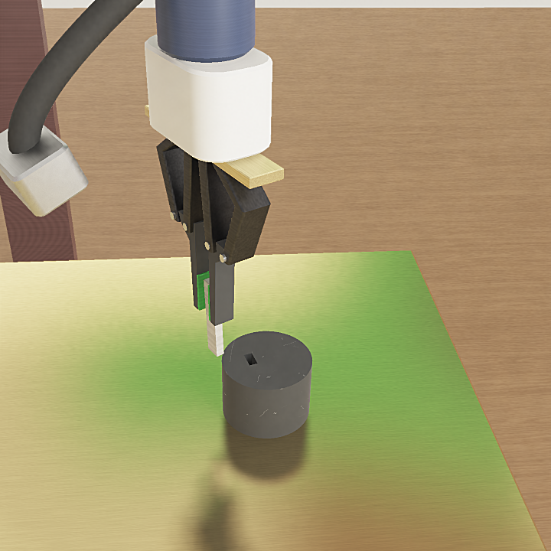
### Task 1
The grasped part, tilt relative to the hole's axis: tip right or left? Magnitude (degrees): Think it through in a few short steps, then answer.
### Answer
Tip at (216, 351)
10 mm back along its center line: (215, 338)
If it were straight, that would be at (215, 338)
The difference has a component of 0.5 px left
At about 1.64 px/mm, that's 0.5 / 1.64 = 0.3 mm
Its top leans asin(0.3 / 10) = 2° that way, so its tip points right
Answer: 2 degrees right

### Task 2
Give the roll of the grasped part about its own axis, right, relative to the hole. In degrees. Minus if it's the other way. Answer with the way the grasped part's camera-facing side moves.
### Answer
+13

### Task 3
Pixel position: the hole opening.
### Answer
(250, 359)

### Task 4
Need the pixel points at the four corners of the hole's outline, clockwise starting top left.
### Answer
(243, 355), (251, 353), (257, 363), (249, 365)

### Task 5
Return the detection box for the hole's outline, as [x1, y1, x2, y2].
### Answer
[243, 353, 257, 365]

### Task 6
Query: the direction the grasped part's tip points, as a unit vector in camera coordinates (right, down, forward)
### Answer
[0.01, 0.84, 0.54]

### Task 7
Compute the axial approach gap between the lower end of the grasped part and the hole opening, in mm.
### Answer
7.1

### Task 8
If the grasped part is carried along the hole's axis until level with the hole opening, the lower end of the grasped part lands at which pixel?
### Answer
(216, 360)
